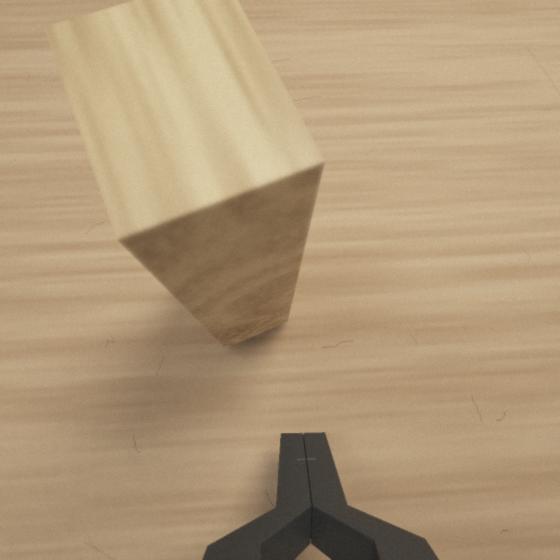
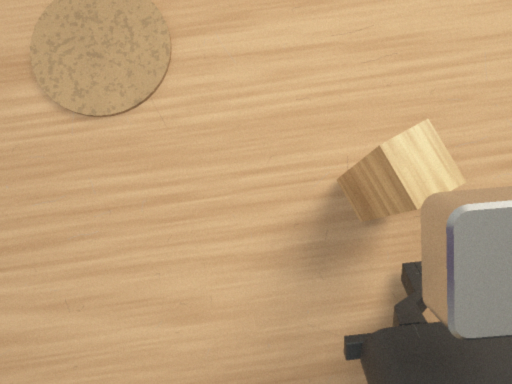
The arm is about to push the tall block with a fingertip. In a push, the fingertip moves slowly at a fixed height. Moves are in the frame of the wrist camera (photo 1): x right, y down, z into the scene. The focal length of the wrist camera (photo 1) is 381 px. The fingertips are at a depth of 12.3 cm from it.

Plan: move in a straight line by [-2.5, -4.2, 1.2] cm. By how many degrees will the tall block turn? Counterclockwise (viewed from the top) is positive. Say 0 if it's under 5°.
-25

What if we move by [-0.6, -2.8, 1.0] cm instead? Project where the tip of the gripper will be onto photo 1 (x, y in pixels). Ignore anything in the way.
[283, 357]

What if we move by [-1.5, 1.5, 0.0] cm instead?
[257, 497]
